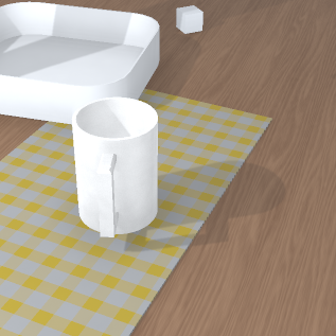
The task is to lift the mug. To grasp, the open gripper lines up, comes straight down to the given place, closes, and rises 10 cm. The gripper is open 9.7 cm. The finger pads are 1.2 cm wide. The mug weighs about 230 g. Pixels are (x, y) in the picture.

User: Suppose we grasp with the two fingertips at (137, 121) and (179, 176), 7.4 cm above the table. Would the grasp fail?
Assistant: Yes.
